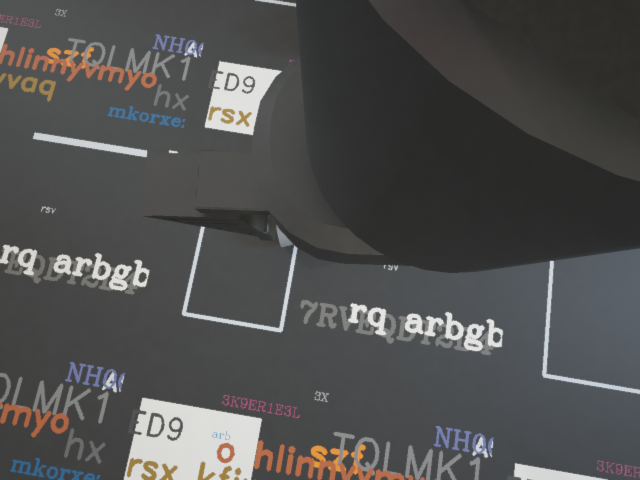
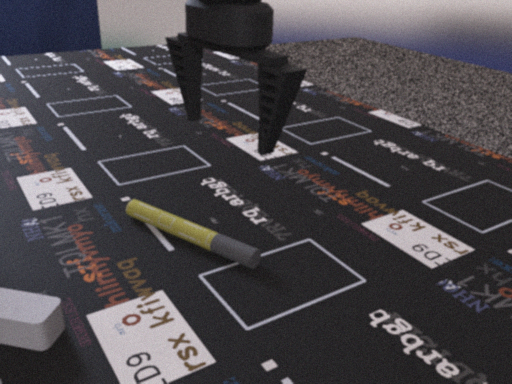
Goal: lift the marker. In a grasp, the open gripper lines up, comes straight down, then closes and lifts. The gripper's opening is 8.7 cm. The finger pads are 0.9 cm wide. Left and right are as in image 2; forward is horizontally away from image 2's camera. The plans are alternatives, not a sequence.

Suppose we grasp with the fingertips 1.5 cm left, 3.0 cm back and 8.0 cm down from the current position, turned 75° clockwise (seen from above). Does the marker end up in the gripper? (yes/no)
no

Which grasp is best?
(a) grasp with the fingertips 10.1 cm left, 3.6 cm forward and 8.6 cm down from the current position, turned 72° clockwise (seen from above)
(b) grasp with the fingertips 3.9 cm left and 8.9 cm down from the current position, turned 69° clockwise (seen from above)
(b)

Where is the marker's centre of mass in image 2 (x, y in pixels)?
(189, 231)
